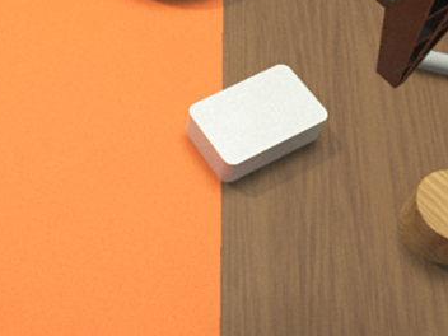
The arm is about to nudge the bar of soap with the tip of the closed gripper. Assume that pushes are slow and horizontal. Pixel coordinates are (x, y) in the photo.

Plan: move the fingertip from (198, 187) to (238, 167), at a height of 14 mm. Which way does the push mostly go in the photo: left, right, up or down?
right

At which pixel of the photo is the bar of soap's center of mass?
(255, 122)

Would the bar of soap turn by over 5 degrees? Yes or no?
Yes
